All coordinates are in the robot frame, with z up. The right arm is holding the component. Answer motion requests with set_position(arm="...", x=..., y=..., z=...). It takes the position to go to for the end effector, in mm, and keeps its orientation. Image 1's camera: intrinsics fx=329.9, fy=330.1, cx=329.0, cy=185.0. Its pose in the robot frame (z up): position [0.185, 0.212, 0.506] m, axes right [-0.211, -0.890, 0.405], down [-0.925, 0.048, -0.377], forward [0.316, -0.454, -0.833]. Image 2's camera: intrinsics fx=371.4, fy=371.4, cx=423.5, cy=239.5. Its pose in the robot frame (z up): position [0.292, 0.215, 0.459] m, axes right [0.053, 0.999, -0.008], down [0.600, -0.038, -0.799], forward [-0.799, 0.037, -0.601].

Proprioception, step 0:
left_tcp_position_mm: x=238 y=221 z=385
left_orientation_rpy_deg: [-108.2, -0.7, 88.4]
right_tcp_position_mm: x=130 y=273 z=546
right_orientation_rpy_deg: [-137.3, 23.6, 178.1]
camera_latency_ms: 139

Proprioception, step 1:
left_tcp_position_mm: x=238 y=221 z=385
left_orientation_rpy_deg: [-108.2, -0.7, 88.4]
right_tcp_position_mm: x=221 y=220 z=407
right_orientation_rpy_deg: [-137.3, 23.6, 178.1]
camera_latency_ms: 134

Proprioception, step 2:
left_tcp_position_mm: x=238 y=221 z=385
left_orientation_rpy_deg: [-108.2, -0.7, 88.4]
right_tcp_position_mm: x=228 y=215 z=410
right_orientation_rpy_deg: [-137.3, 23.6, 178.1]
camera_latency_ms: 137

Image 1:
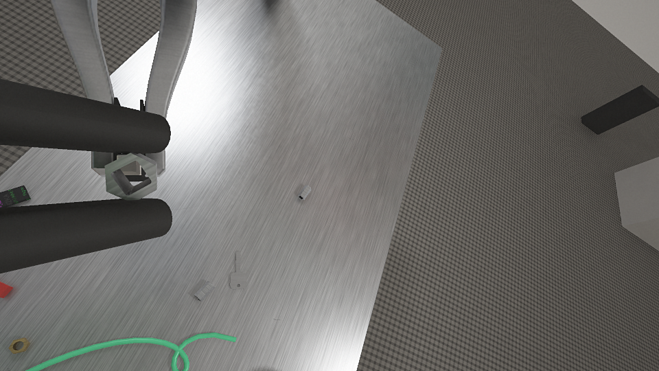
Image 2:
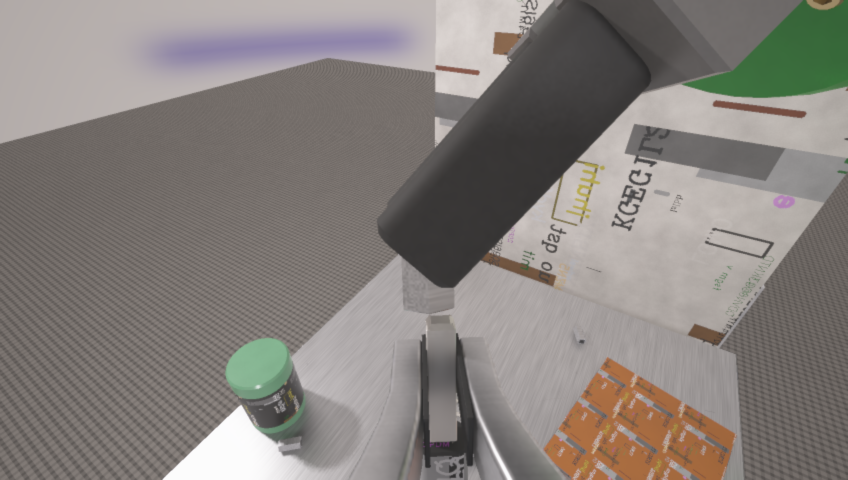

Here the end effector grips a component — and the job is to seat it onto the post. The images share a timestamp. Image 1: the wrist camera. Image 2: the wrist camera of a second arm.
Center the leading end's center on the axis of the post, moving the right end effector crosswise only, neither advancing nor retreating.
set_position(arm="right", x=230, y=217, z=411)
